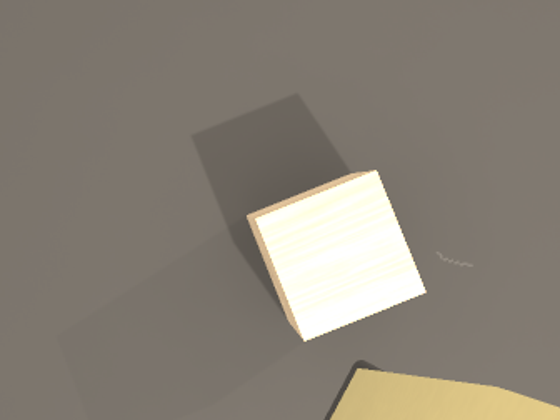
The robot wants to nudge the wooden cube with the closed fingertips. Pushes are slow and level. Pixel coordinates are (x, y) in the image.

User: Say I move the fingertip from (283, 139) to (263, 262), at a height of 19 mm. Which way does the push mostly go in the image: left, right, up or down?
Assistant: down

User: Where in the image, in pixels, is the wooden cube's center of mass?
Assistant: (329, 251)

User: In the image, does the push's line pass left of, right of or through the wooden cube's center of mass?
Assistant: Left of it

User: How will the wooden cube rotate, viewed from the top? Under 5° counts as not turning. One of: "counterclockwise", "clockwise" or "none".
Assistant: counterclockwise
